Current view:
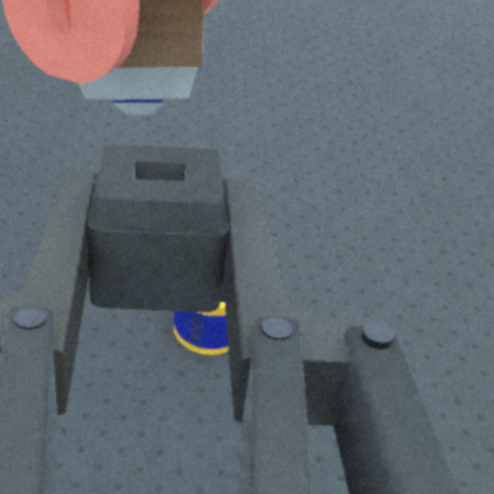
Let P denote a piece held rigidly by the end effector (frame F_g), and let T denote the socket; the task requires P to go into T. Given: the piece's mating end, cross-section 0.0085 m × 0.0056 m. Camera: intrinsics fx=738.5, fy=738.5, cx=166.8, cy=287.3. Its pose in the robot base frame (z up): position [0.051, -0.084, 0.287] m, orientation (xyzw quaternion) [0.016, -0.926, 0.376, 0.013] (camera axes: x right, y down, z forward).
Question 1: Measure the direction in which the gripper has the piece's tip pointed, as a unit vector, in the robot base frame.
[-0.07, -0.06, -1.00]

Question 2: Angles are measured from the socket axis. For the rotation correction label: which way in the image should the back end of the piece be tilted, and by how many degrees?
Right, 5°

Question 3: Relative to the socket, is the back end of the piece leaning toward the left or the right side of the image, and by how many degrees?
Toward the left side, 5 degrees

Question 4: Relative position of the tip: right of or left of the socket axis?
Left

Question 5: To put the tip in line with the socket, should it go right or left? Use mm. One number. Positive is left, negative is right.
-4.1

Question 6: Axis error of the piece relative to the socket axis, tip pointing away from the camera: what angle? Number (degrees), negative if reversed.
10

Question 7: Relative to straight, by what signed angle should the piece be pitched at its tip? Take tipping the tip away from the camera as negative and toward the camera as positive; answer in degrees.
+10°

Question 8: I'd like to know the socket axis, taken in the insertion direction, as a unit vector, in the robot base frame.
[0.00, 0.13, -0.99]

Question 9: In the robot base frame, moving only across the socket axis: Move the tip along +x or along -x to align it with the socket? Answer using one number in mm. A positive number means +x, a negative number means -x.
-4.1

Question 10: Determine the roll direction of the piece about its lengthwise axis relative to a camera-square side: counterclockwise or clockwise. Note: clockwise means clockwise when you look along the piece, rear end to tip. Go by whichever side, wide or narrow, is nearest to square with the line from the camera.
Clockwise

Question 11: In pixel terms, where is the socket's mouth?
(160, 171)

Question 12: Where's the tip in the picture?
(140, 109)

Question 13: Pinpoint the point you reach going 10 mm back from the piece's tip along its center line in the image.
(136, 59)

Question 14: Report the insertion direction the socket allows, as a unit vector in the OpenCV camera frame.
[-0.04, 0.78, 0.62]

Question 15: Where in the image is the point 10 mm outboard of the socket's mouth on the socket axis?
(162, 122)

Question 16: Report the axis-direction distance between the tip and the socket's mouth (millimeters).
12.1

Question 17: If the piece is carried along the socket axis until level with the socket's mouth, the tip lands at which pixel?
(138, 168)
